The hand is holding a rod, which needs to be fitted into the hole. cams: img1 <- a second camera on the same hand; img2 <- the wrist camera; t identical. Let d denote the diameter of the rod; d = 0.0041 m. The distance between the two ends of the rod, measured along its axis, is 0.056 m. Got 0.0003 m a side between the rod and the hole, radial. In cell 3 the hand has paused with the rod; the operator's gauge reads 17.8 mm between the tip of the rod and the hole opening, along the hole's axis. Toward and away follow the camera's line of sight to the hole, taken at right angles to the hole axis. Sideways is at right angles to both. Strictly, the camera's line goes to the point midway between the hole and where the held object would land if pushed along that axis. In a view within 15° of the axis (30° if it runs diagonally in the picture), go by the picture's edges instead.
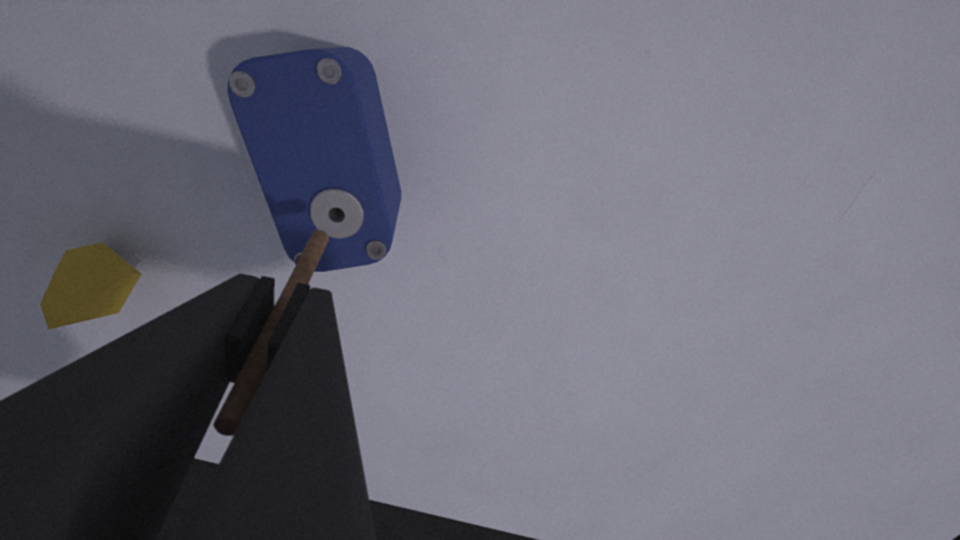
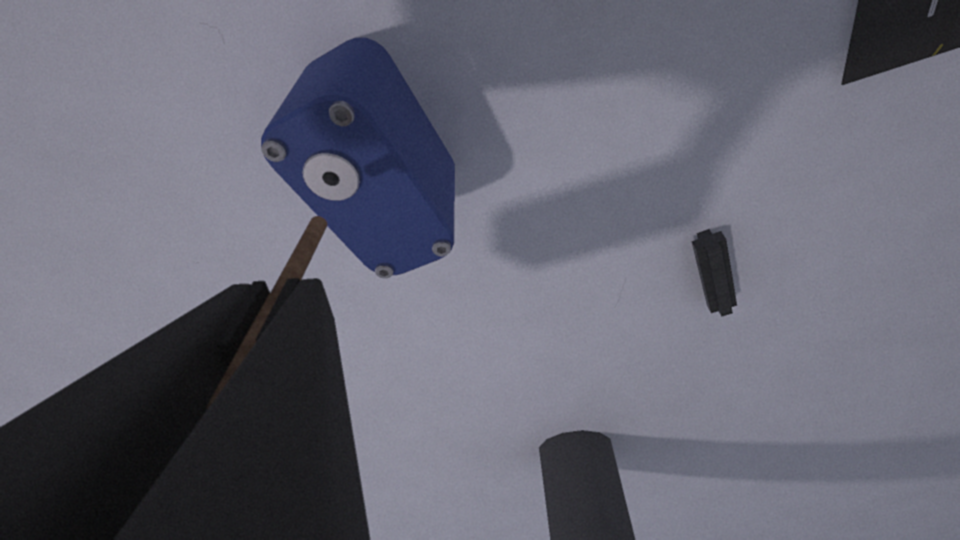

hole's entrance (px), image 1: [336, 215]
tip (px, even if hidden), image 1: [320, 235]
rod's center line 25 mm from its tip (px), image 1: [290, 299]
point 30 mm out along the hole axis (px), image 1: [310, 260]
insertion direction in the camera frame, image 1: [-0.09, -0.46, 0.89]
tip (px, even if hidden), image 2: [319, 222]
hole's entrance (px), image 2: [330, 178]
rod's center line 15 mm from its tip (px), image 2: [301, 256]
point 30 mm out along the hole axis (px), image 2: [303, 253]
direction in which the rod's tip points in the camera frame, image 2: [-0.04, -0.58, 0.81]
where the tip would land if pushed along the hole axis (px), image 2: [334, 181]
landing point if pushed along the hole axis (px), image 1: [335, 211]
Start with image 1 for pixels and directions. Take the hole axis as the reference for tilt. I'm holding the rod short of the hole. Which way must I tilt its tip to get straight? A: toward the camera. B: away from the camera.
B
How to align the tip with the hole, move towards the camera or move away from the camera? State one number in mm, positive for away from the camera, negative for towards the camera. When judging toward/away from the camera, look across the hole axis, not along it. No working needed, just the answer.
+0.7
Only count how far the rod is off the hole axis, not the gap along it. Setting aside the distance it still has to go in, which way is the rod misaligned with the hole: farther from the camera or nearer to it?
Nearer
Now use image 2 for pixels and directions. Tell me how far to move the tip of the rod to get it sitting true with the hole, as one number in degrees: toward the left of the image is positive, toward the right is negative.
4°
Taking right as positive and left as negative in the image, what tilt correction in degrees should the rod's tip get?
-4°
